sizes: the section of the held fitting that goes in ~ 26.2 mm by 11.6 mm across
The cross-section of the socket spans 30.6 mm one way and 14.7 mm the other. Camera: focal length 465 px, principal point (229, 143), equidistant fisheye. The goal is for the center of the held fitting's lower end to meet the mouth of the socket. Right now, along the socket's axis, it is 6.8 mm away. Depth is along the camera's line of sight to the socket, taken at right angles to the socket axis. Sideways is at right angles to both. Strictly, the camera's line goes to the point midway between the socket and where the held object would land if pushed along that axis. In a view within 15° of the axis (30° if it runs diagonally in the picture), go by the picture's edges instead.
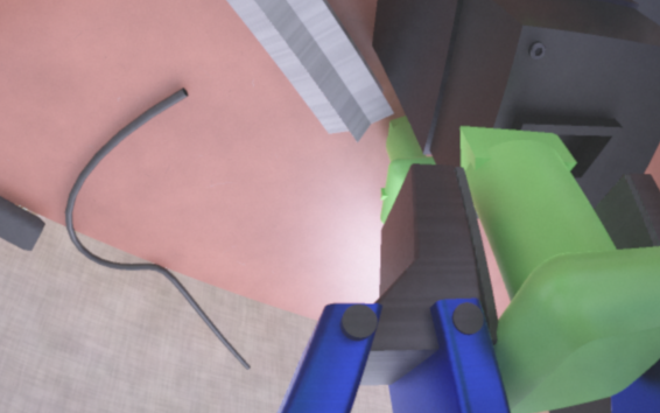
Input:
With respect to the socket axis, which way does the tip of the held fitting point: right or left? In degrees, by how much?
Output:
Right, 1.3 degrees
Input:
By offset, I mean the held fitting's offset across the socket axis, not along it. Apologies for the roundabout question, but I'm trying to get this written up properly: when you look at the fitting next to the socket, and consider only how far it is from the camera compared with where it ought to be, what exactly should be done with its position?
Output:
Move it farther from the camera
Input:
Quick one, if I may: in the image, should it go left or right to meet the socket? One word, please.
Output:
right
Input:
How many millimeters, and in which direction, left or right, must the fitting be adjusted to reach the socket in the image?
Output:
12.1 mm, right
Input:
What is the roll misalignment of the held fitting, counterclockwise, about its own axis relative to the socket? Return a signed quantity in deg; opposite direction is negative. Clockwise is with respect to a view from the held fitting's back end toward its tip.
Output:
-1.7
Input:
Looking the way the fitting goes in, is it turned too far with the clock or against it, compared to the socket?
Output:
With it
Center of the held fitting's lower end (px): (501, 149)
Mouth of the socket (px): (564, 157)
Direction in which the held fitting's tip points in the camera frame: [0.09, -0.59, 0.80]
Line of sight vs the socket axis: 51.6 degrees
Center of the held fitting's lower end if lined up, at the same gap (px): (575, 173)
